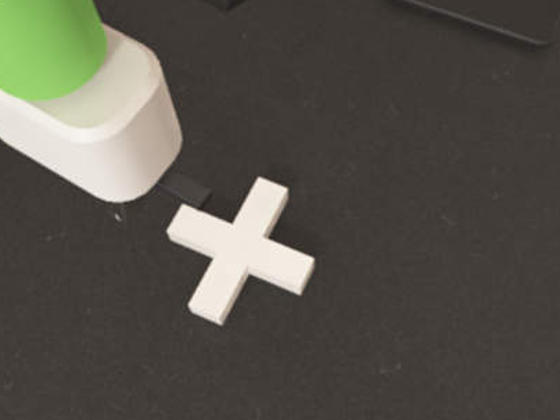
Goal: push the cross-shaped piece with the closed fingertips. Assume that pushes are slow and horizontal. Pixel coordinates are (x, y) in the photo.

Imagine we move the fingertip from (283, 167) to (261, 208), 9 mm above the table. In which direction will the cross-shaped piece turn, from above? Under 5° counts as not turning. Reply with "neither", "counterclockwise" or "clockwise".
neither
